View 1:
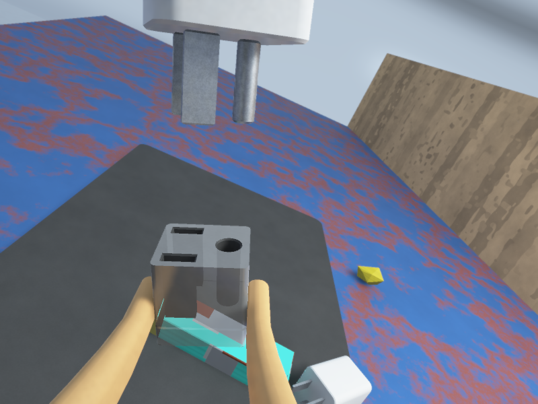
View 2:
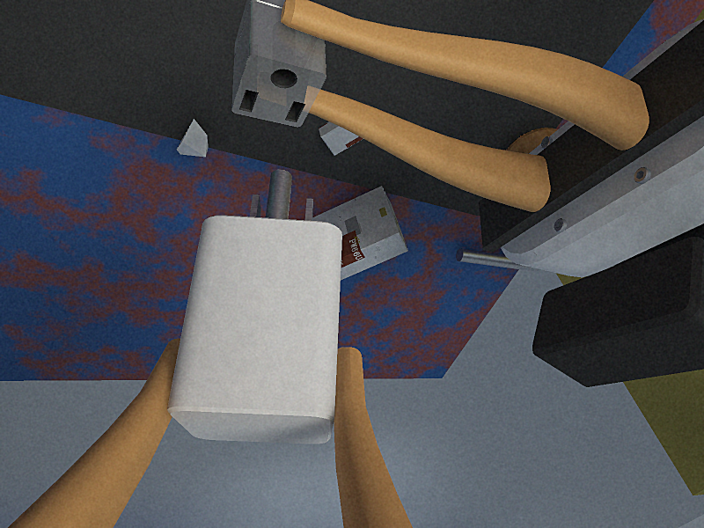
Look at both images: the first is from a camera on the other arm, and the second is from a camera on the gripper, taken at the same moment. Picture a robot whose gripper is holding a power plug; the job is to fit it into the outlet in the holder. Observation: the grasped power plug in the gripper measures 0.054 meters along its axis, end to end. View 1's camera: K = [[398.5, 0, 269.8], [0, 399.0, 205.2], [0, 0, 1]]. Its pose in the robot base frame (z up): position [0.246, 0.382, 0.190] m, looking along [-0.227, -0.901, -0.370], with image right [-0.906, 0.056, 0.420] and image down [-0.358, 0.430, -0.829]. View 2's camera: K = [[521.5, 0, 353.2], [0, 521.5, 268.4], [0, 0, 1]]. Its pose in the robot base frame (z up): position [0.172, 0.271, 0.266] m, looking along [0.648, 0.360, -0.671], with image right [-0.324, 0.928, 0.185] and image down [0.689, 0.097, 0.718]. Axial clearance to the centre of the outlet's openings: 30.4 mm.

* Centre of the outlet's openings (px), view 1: (204, 244)
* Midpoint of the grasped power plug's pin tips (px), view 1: (216, 121)
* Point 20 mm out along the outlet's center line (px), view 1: (203, 166)
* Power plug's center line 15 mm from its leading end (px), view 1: (220, 44)
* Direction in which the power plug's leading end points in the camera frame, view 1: [-0.11, 0.94, 0.32]
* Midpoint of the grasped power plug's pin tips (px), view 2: (282, 190)
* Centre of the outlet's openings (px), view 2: (277, 94)
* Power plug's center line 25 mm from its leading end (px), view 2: (272, 287)
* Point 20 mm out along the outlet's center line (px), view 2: (277, 159)
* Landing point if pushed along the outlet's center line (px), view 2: (282, 87)
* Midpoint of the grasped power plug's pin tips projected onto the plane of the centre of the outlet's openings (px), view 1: (216, 245)

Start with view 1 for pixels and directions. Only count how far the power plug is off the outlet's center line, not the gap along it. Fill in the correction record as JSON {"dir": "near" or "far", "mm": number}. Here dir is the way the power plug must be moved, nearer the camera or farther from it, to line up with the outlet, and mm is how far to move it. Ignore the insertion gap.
{"dir": "far", "mm": 1}

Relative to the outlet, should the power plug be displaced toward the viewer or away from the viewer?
Away from the viewer

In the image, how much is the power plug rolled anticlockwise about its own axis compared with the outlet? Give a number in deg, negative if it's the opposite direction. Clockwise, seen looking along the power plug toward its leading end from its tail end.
+19

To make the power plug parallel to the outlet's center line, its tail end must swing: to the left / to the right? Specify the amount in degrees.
4° left

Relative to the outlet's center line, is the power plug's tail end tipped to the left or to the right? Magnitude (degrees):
4° right

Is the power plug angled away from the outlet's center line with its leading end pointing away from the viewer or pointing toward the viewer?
Toward

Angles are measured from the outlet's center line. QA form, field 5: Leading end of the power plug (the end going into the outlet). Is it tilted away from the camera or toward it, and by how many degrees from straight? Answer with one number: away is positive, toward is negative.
-6°
